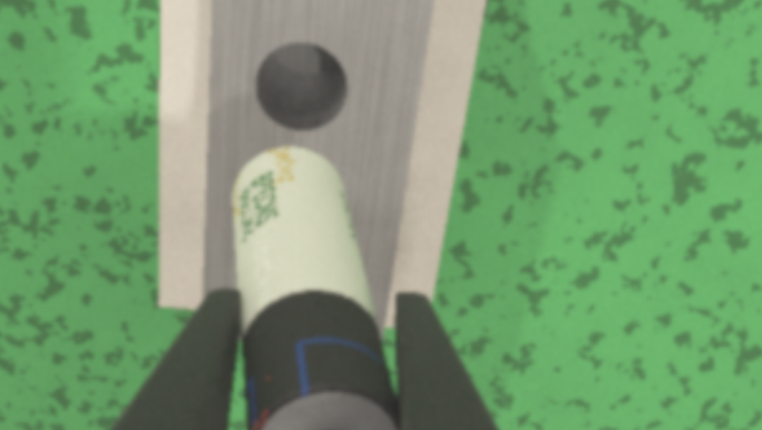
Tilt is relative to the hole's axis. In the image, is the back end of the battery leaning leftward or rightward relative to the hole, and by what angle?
Rightward, 7°
